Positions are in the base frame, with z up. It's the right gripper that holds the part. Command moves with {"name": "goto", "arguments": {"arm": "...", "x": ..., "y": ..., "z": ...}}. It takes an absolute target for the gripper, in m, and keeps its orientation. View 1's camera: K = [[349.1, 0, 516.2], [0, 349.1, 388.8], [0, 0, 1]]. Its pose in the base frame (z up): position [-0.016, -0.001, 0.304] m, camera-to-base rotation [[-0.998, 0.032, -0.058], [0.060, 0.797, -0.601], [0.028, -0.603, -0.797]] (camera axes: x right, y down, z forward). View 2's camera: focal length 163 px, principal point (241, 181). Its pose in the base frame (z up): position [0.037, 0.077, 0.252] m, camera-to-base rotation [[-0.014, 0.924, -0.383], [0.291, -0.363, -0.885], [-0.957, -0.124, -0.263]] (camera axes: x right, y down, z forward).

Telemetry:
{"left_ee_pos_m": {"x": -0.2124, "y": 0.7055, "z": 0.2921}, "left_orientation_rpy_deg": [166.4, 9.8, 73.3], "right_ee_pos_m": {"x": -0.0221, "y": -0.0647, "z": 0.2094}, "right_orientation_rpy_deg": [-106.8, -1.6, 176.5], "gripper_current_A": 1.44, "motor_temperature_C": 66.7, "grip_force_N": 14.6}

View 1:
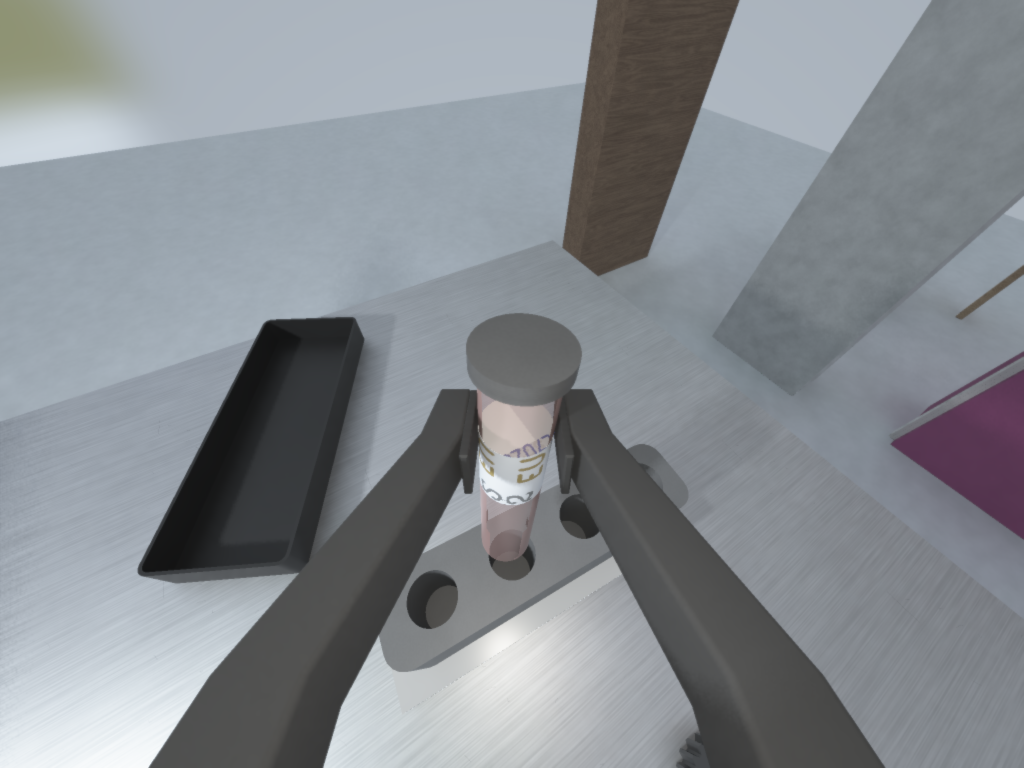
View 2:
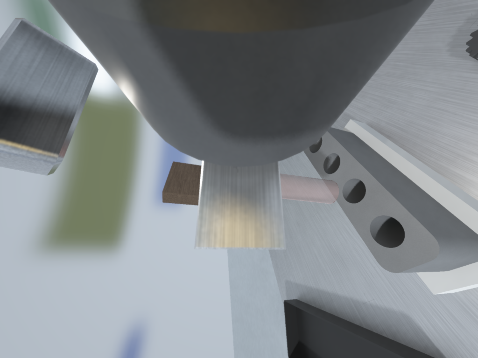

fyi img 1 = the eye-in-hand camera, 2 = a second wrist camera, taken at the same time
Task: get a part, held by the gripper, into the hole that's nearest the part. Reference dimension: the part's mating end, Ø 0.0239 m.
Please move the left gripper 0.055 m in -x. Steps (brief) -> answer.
Now at {"x": -0.2124, "y": 0.7055, "z": 0.2921}
Move by {"x": -0.0550, "y": 0.0000, "z": 0.0000}
x: -0.2124 - 0.0550 = -0.2674
y: 0.7055 + 0.0000 = 0.7055
z: 0.2921 + 0.0000 = 0.2921
Final answer: {"name": "goto", "arguments": {"arm": "left", "x": -0.2674, "y": 0.7055, "z": 0.2921}}
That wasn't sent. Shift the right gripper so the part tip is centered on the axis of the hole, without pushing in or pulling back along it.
{"name": "goto", "arguments": {"arm": "right", "x": -0.0258, "y": -0.0623, "z": 0.2094}}
